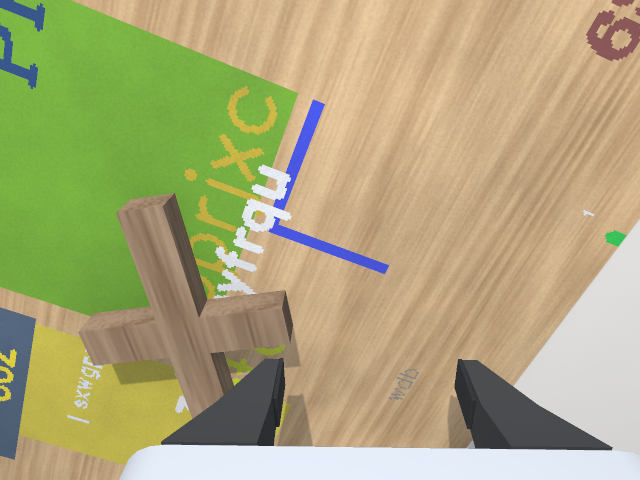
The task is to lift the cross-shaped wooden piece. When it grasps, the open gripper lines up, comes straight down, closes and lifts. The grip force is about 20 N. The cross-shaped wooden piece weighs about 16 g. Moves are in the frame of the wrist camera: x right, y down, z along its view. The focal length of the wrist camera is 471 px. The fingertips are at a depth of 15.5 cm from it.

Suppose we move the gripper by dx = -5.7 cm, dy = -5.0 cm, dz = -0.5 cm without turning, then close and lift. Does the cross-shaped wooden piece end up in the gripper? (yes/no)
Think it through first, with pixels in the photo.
Open fingertips: [105, 220] and [279, 219]
Their height above the table: 0.5 cm
Way in: clear.
The fingers overlap it by 0.6 cm from their tips.
Width at the pads: 1.4 cm
Once gripped, the pads press on it head-on.
Weight: about 16 g
Center of mass: [188, 328], 4.2 cm horizontally from the middle of where it's gripped
The pads can hold that.
Answer: yes

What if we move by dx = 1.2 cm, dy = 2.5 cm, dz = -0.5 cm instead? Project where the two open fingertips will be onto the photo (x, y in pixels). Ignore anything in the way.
[321, 455] and [499, 458]

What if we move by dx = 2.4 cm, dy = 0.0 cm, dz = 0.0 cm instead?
[356, 371] and [528, 372]

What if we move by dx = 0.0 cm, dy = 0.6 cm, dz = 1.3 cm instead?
[287, 377] and [445, 378]
